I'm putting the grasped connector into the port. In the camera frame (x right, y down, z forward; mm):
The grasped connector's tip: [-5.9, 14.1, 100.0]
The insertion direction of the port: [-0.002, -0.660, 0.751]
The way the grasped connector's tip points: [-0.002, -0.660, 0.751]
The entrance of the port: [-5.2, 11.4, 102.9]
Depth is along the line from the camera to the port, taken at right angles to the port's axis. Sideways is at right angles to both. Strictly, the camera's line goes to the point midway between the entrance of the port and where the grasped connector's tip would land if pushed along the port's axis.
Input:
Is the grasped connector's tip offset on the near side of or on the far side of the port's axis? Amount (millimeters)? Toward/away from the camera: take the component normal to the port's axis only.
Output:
far side, 0.1 mm
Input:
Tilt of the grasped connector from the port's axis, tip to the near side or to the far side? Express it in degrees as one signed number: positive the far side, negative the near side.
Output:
0
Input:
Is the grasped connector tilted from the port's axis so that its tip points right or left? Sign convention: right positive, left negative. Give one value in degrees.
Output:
0
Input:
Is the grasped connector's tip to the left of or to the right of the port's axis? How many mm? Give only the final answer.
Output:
left, 0.7 mm
